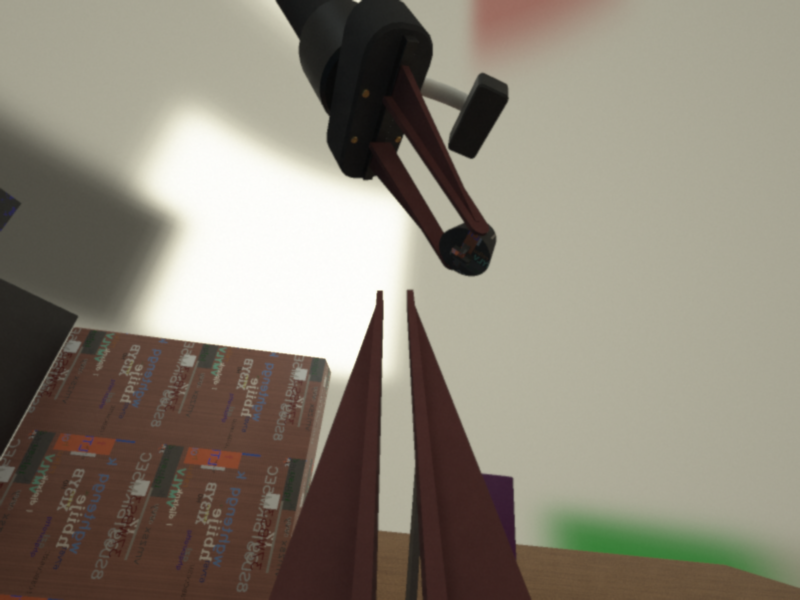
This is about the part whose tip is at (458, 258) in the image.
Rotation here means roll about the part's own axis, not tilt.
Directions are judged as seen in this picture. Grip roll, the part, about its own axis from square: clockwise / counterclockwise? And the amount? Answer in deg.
7.6° counterclockwise
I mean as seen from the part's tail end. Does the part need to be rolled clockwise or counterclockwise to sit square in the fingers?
Counterclockwise
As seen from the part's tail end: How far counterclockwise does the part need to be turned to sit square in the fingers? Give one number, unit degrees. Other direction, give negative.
7.6
